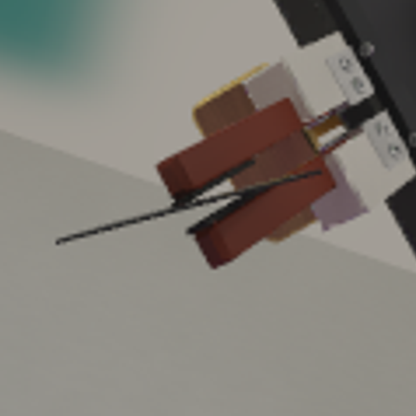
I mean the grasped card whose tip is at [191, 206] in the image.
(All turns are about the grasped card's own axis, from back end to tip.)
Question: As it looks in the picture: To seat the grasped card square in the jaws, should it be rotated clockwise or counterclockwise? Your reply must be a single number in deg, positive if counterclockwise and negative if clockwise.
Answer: 14
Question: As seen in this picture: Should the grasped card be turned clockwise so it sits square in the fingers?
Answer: no
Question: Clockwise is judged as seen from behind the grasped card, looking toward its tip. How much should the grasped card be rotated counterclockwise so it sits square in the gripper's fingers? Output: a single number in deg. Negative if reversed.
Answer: -14
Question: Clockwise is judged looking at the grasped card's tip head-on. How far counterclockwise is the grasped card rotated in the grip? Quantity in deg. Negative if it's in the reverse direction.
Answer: -14
